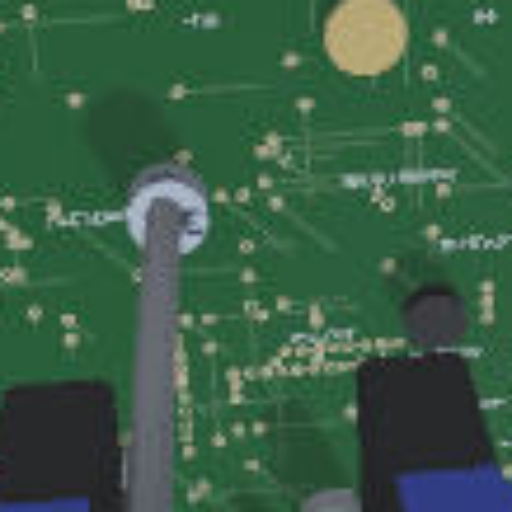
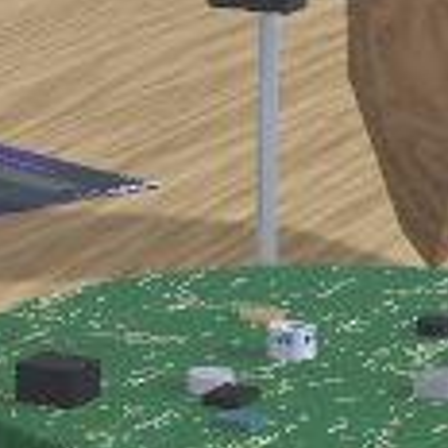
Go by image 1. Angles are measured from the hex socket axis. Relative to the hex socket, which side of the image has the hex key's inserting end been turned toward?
Right
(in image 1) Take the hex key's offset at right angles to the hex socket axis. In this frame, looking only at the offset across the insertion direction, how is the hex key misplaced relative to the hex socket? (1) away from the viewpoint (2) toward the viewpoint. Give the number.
2
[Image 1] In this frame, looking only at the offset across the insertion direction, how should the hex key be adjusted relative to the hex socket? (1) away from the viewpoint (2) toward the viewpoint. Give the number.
1
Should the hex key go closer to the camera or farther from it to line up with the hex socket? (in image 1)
Farther
